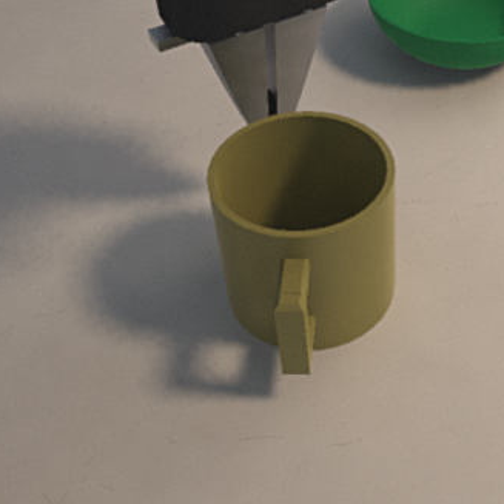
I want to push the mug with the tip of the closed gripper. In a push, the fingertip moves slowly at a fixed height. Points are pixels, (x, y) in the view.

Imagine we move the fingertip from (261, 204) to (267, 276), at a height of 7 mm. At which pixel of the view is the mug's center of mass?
(306, 249)

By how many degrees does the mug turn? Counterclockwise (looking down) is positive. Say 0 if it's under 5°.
14
